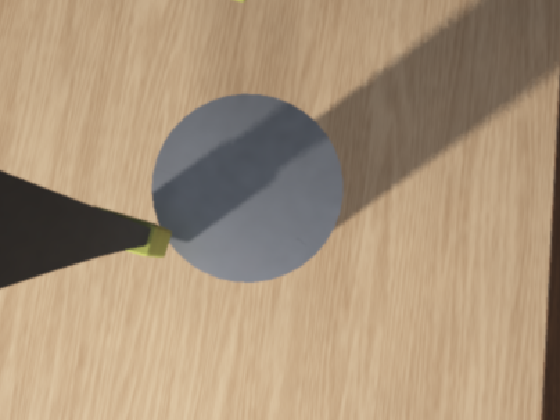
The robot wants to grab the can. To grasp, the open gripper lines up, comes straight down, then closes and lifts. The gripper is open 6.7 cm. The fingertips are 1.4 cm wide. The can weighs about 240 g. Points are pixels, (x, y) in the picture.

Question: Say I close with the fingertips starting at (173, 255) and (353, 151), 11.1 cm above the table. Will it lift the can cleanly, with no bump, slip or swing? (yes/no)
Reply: yes
